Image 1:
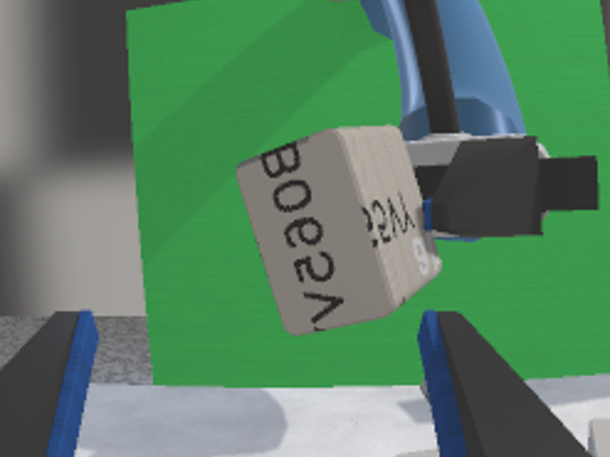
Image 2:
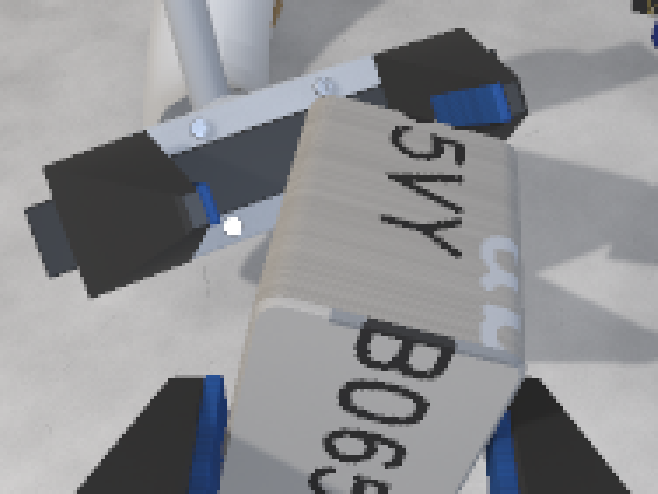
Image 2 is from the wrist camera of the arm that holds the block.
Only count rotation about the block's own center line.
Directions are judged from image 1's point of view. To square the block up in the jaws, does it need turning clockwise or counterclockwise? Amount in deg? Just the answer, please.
Clockwise, 14 deg
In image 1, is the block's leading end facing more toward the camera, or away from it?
Toward
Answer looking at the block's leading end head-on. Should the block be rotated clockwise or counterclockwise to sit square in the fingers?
Clockwise
